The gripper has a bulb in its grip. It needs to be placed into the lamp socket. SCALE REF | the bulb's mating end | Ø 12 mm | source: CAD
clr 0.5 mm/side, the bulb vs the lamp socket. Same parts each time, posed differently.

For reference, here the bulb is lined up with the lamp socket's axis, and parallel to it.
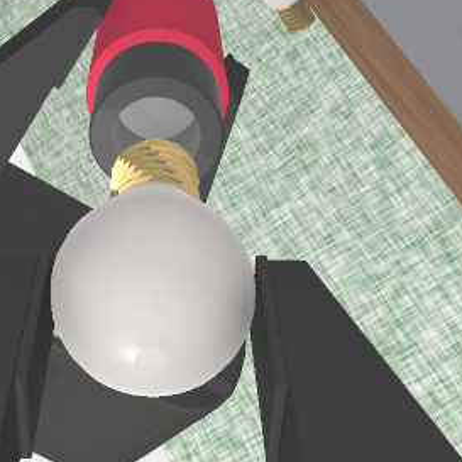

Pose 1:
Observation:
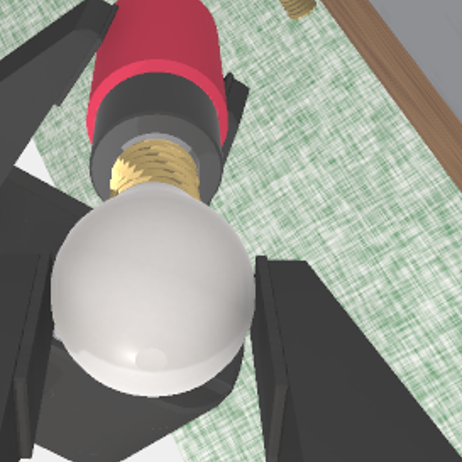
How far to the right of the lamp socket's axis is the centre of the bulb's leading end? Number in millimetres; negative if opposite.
-0.1
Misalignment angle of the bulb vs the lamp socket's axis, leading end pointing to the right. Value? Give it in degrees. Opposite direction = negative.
0.0
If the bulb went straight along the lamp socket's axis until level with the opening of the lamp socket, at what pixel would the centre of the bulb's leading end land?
[156, 140]
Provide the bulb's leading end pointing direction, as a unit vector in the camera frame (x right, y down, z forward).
[0.03, -0.51, 0.86]

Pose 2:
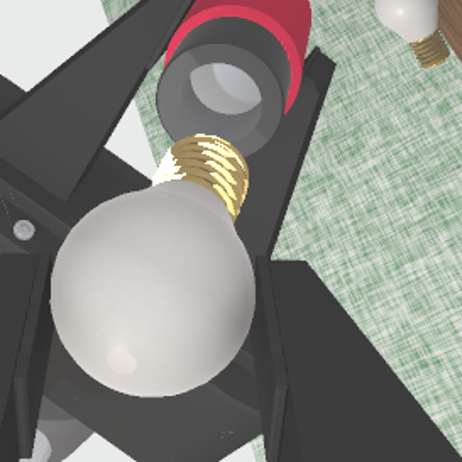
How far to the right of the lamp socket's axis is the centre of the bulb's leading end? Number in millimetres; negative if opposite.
1.8
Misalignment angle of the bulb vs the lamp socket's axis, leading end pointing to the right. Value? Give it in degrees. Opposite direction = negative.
2.2
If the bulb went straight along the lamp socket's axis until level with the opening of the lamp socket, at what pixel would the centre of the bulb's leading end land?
[227, 115]
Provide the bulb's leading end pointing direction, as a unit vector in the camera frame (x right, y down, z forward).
[0.30, -0.53, 0.79]

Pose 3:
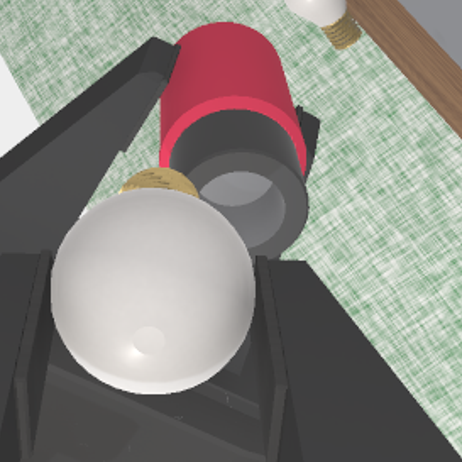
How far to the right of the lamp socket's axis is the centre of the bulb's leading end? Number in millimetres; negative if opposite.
-11.2
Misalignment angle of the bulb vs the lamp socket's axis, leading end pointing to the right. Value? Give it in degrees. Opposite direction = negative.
0.3
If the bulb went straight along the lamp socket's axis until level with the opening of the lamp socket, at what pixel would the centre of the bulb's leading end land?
[158, 194]
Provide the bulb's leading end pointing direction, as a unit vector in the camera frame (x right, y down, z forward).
[0.05, -0.34, 0.94]

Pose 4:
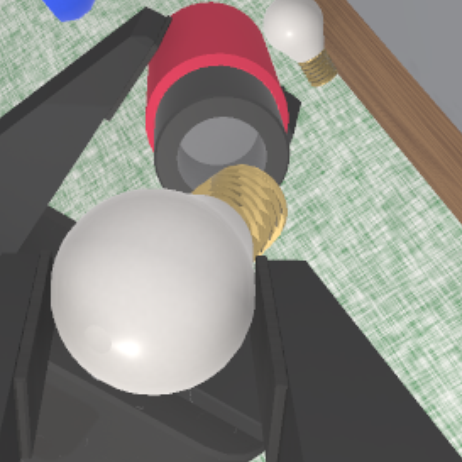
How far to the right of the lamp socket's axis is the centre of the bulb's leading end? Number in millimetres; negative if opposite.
2.5
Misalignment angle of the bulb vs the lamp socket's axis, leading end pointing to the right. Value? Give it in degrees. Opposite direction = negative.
27.7
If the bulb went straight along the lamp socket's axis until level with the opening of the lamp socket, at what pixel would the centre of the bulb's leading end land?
[240, 165]
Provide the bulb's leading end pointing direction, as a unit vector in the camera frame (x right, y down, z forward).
[0.51, -0.35, 0.79]

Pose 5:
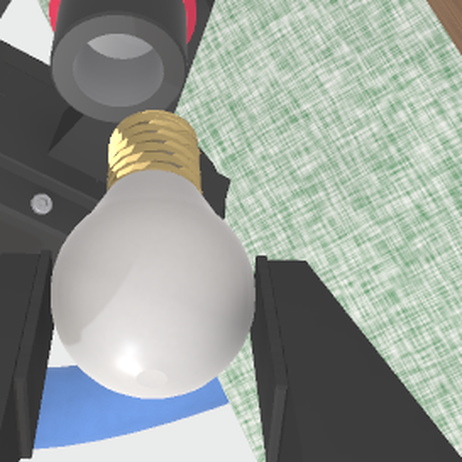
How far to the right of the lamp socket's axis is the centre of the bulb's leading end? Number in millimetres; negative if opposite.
5.4
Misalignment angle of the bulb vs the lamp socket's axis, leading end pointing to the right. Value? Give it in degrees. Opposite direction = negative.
-0.4
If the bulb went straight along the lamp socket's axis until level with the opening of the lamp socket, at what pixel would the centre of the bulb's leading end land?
[156, 74]
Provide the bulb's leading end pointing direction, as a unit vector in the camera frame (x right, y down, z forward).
[0.03, -0.68, 0.73]

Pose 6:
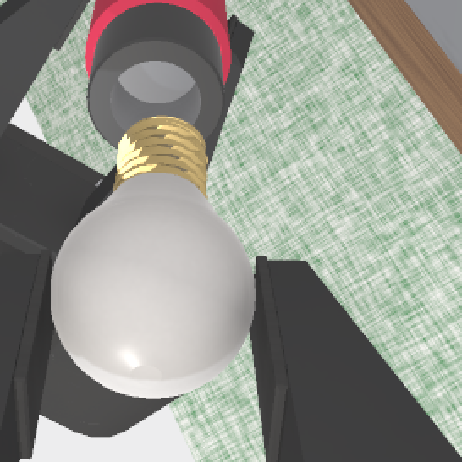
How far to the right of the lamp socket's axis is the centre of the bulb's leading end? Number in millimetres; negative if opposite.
1.3
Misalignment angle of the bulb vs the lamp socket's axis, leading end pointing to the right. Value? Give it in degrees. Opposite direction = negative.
1.5
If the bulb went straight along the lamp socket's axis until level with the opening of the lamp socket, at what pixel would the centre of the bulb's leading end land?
[164, 108]
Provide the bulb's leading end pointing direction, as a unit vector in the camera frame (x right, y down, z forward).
[0.07, -0.65, 0.76]

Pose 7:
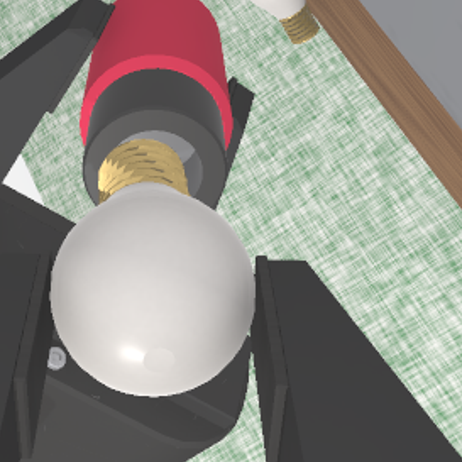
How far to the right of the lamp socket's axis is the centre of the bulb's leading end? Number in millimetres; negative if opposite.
-1.7
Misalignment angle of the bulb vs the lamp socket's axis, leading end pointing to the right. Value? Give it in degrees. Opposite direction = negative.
-4.0
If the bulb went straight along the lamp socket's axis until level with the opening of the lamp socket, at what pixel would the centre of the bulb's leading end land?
[142, 173]
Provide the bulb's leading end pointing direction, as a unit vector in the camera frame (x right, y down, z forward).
[-0.04, -0.51, 0.86]
